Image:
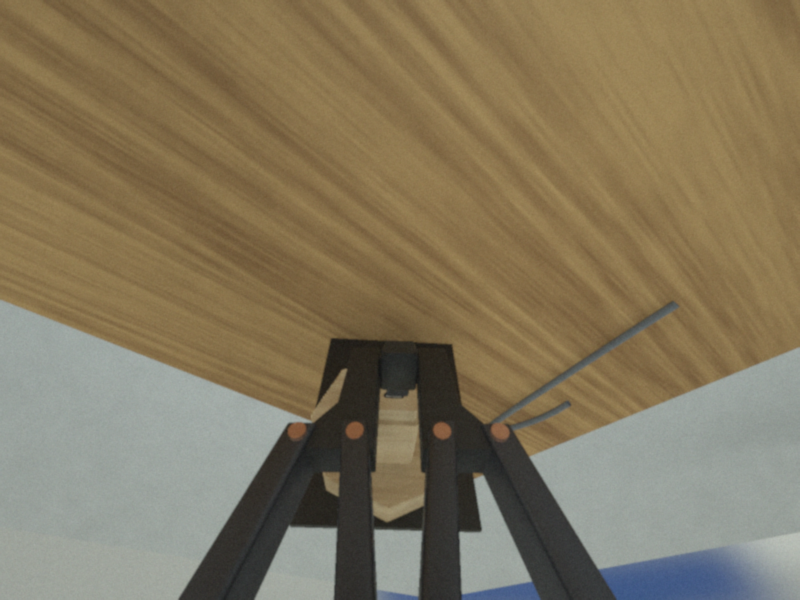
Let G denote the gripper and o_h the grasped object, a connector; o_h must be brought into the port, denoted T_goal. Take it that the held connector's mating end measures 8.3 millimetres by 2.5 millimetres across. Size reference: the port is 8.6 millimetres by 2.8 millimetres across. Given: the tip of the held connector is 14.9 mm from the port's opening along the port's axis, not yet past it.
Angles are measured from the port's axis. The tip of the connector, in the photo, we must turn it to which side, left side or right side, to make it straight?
left

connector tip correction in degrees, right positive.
-2.1

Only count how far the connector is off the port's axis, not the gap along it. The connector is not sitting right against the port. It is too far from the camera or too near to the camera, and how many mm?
Too near to the camera, by 9 mm.

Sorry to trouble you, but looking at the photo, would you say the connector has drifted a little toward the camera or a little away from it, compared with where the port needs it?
toward

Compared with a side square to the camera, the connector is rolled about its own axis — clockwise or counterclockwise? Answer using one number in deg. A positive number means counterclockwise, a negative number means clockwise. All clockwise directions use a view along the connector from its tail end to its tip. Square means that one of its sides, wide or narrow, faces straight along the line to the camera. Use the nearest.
2.2
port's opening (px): [393, 395]
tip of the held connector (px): [397, 393]
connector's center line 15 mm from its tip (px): [398, 368]
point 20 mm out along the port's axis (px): [397, 365]
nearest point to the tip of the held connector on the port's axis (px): [396, 373]
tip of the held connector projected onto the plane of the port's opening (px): [394, 415]
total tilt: 2.1 degrees
